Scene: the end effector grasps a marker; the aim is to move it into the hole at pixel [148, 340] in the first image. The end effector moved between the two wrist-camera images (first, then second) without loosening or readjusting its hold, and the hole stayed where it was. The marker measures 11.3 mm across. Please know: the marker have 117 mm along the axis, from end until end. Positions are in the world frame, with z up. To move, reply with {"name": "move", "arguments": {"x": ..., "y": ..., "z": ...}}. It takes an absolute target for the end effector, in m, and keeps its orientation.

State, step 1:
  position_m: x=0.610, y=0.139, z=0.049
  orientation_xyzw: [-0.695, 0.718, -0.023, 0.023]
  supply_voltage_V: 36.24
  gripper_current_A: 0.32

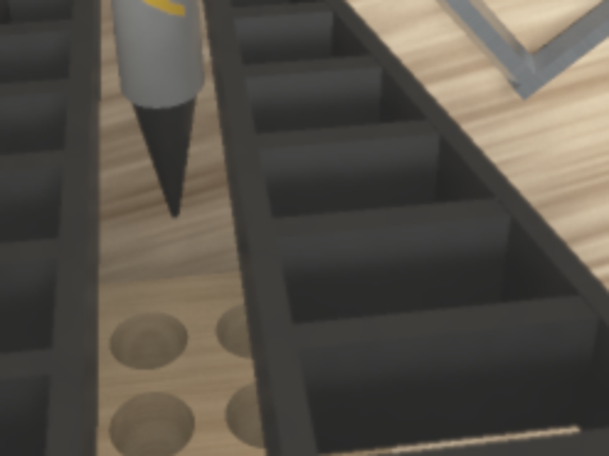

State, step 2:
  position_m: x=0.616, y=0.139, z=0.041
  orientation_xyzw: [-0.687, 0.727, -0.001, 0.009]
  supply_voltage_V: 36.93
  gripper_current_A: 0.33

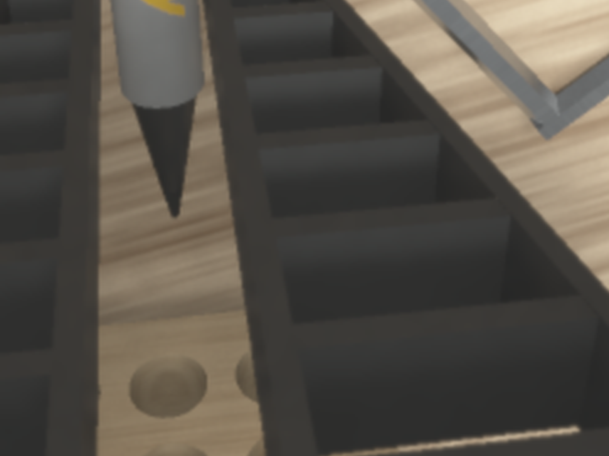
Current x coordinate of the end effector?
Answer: 0.616 m
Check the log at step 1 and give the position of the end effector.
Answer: x=0.610, y=0.139, z=0.049
